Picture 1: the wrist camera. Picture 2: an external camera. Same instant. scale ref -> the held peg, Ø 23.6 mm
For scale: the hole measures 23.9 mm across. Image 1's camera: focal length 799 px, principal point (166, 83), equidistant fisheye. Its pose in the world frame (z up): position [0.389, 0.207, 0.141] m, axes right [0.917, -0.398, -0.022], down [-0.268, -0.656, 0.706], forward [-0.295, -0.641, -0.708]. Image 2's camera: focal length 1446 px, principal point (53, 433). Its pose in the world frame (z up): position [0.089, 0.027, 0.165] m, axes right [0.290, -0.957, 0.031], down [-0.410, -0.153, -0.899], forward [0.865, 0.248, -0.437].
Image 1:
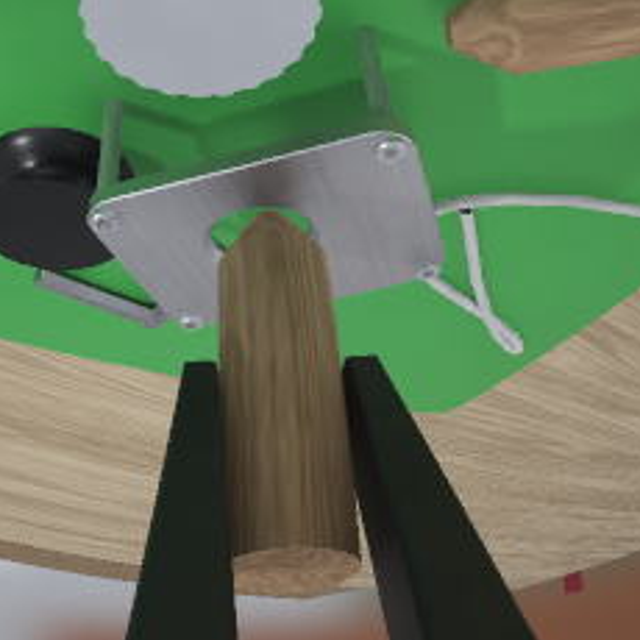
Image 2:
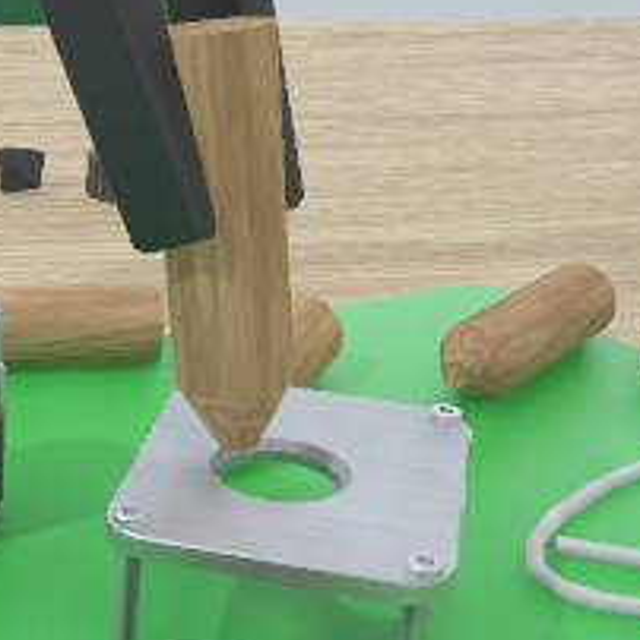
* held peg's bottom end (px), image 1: (269, 221)
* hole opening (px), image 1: (261, 241)
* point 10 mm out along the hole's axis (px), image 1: (263, 277)
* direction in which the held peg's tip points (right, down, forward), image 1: [0.04, -0.58, 0.81]
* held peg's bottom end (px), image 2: (238, 443)
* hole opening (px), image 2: (280, 468)
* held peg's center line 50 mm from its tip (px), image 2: (222, 198)
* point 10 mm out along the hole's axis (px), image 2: (285, 423)
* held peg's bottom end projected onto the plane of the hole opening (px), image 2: (238, 451)
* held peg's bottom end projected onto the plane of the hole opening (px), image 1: (269, 216)
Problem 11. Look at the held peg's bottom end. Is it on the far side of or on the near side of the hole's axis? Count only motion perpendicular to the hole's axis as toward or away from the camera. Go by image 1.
near side
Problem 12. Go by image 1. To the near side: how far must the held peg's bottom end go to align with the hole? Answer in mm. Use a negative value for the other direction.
-10
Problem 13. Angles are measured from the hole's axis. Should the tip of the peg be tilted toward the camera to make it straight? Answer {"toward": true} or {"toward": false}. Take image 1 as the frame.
{"toward": true}
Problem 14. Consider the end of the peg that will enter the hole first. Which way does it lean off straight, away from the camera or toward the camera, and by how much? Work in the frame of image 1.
Away from the camera, 9.4°
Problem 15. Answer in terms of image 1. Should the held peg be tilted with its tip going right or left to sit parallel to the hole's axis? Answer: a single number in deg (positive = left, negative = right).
0.0
